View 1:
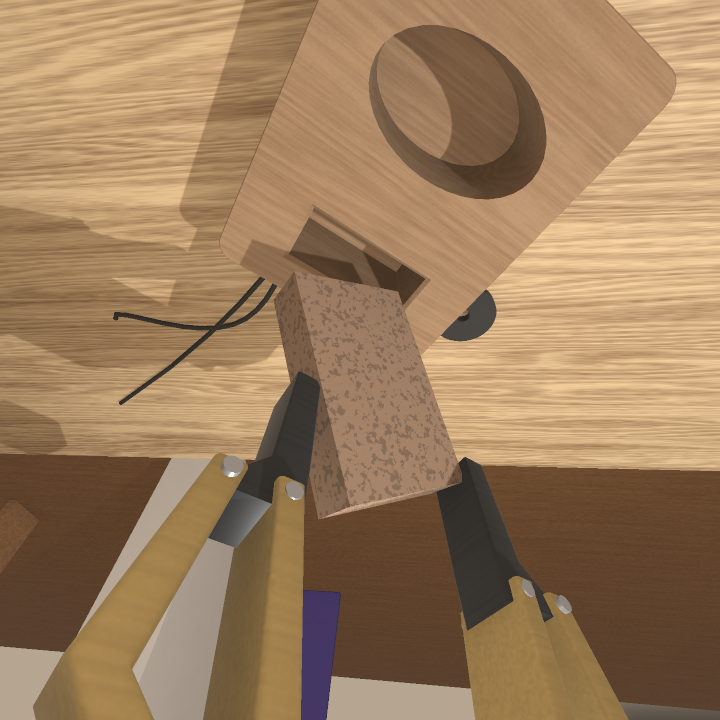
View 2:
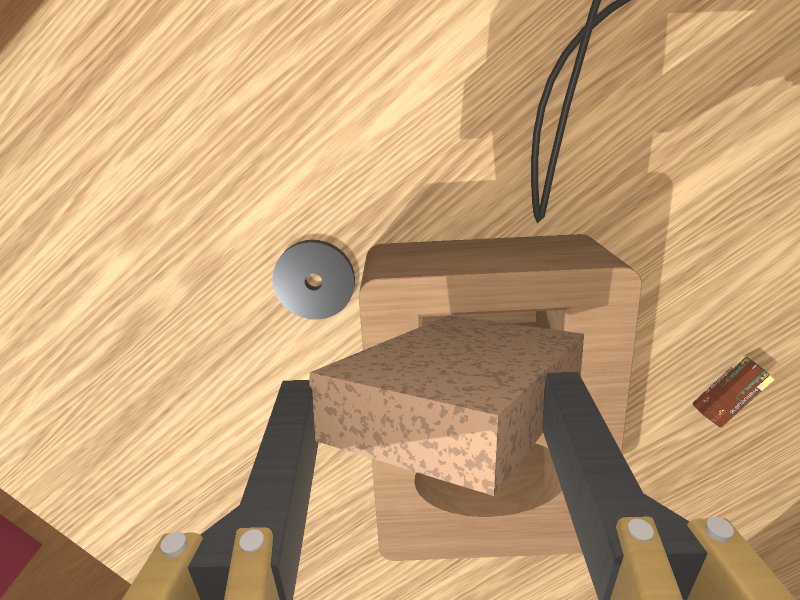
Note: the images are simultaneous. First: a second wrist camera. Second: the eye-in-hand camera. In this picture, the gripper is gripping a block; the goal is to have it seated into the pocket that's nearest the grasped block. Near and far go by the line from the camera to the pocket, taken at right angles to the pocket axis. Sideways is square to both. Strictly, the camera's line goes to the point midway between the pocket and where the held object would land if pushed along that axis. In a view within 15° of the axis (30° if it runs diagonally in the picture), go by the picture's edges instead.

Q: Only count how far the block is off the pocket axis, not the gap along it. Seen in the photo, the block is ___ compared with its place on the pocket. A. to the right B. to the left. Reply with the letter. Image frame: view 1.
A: B
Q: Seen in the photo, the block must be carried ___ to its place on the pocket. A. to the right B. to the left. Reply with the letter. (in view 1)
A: A
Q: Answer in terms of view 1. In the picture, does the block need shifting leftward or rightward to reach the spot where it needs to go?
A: It needs shifting rightward.
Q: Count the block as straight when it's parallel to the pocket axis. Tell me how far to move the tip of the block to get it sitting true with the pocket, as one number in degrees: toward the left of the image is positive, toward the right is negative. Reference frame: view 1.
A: -24°
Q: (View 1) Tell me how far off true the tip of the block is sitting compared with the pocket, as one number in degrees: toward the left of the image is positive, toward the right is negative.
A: 24°
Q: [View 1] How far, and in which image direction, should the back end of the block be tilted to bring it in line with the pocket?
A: 24° to the left
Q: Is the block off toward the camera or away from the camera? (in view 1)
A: away from the camera
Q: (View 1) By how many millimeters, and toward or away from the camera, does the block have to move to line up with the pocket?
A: 5 mm toward the camera.
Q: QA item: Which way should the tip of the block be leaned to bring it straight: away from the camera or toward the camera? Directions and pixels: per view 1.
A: The tip should be leaned 22° away from the camera.
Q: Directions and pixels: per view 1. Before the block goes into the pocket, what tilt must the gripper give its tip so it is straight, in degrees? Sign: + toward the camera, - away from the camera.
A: -22°
